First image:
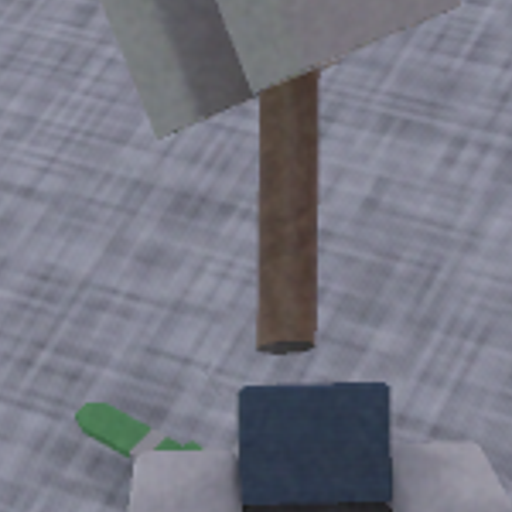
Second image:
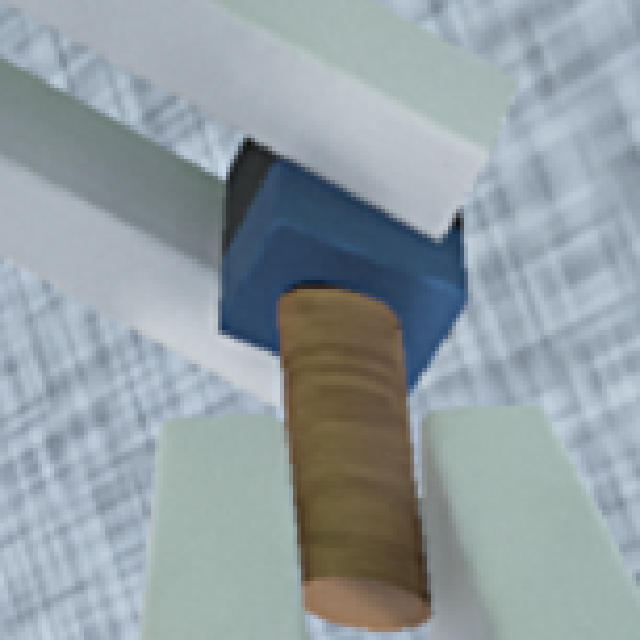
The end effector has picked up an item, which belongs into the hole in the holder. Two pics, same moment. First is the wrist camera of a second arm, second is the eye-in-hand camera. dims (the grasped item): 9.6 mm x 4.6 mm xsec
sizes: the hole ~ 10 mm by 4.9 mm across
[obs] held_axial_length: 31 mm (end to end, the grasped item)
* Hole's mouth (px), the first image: (309, 386)
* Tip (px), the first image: (286, 347)
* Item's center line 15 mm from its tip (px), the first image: (288, 161)
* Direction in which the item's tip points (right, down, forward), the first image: [-0.01, 1.00, 0.00]
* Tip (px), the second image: (338, 314)
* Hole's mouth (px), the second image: (342, 315)
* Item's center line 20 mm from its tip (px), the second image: (353, 490)
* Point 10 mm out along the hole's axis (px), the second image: (343, 391)
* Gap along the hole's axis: 3.1 mm
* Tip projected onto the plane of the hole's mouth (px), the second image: (338, 291)
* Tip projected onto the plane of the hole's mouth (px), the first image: (287, 386)
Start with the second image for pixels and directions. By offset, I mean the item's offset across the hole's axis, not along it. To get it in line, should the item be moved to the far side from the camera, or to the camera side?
To the far side from the camera, 2.2 mm.
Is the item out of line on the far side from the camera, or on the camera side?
On the camera side, 2.2 mm.
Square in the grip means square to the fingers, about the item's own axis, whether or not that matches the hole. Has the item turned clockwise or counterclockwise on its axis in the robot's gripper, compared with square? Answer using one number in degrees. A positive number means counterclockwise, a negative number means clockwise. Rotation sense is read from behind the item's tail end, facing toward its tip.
-17.4
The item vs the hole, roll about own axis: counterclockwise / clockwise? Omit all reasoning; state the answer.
Counterclockwise
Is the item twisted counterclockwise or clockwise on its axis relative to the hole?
Counterclockwise
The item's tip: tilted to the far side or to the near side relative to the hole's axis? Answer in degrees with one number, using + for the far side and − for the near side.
-4.0
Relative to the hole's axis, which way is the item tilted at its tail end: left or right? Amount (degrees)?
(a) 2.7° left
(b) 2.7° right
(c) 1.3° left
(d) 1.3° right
b
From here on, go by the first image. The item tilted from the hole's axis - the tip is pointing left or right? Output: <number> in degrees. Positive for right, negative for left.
-2.2
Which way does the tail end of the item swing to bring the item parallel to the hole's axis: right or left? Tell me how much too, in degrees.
2.2° left
